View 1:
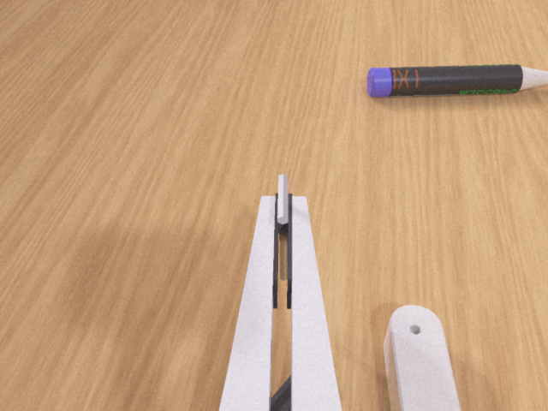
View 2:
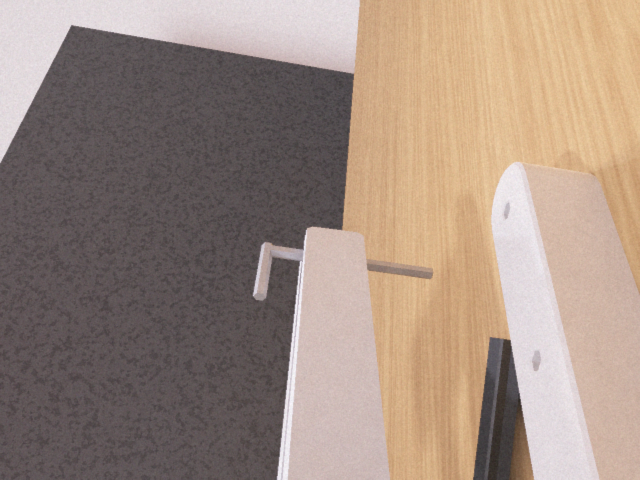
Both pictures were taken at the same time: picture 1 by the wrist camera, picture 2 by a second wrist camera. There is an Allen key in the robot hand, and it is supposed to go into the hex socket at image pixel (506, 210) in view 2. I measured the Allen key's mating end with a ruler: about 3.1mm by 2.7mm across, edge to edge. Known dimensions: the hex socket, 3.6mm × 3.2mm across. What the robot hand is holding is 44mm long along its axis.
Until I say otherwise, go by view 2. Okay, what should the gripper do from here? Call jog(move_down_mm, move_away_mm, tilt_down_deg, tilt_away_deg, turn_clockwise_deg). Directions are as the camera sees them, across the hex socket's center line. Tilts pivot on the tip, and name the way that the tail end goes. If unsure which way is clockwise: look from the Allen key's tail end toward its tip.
jog(-16.1, -41.3, -1, -1, 1)
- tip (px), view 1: [283, 277]
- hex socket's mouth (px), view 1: [415, 329]
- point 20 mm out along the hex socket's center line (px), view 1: [428, 289]
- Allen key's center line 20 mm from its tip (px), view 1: [283, 236]
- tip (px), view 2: [431, 273]
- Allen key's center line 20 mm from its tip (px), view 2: [354, 262]
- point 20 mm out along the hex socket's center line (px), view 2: [403, 194]
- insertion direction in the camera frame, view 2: [0.99, 0.15, 0.07]
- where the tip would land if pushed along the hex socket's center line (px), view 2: [438, 274]
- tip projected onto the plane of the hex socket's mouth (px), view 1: [283, 280]
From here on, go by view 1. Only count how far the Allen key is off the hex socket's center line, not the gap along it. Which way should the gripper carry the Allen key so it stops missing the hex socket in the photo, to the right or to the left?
It should carry it to the right.
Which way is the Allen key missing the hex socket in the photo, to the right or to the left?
It's missing it to the left.
